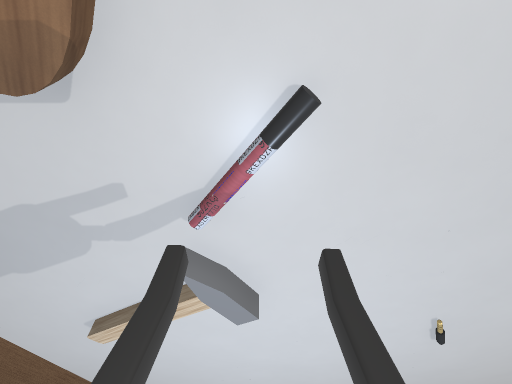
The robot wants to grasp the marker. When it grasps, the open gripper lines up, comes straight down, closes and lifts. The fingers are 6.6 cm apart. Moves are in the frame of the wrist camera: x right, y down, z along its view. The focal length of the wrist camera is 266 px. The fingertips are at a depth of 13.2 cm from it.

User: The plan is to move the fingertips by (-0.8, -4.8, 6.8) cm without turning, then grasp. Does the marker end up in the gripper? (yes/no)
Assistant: yes

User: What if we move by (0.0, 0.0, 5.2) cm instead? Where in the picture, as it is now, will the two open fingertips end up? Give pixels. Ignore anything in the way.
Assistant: (206, 237) and (301, 239)

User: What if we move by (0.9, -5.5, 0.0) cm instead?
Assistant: (205, 144) and (338, 148)
